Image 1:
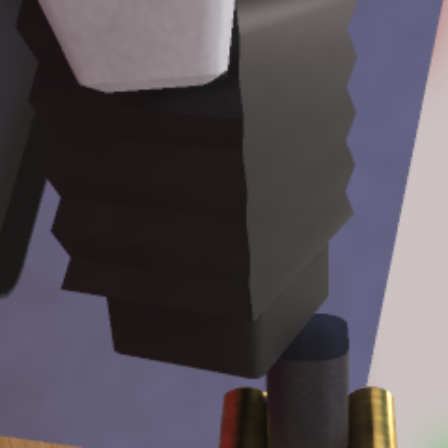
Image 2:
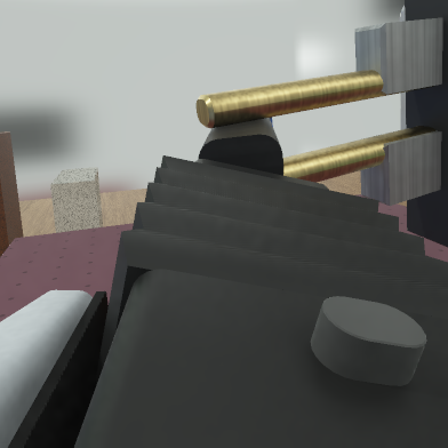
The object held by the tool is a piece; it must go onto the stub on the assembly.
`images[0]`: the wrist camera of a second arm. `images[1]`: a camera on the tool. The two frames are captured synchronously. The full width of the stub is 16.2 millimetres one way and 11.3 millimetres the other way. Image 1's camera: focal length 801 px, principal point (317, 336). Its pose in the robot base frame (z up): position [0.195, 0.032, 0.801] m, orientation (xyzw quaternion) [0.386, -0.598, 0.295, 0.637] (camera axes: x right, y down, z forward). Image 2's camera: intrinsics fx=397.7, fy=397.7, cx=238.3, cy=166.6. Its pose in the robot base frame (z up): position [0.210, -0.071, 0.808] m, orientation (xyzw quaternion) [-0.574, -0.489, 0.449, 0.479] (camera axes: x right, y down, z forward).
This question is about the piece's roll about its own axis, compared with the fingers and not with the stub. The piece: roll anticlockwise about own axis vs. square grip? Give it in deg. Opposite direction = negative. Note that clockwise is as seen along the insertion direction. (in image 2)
-13
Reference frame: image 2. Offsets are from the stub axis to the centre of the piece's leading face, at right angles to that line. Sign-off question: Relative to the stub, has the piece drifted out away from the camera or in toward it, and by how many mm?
Out away from the camera, 10.7 mm
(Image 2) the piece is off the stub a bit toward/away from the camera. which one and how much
away, 10.7 mm
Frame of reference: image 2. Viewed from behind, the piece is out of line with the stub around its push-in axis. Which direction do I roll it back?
Counterclockwise
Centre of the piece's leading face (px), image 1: (228, 321)
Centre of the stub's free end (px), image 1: (307, 335)
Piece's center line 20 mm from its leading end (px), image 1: (218, 179)
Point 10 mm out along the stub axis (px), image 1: (307, 266)
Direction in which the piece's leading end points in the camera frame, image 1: [0.00, 0.88, 0.48]
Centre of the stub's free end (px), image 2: (241, 165)
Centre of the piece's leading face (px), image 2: (250, 222)
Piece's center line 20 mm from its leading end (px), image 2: (262, 276)
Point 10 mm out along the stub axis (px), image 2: (240, 180)
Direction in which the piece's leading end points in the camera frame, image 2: [-0.06, -0.25, 0.97]
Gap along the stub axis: 2.3 mm
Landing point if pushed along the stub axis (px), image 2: (250, 217)
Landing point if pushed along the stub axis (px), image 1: (228, 337)
